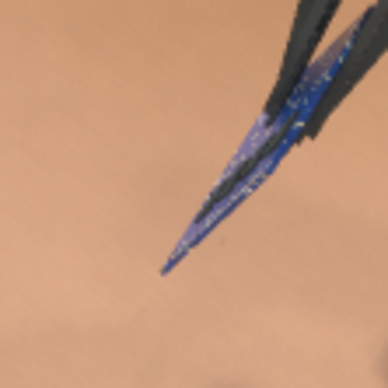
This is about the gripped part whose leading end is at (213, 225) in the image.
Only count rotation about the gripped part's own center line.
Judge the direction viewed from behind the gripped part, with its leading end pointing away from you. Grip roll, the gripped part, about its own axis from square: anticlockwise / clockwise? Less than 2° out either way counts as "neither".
Anticlockwise
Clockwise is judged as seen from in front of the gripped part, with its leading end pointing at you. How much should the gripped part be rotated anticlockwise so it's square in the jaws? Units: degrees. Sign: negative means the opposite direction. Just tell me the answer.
11.1
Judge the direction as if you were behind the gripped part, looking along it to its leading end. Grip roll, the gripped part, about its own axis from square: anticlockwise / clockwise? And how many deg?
11.1° anticlockwise
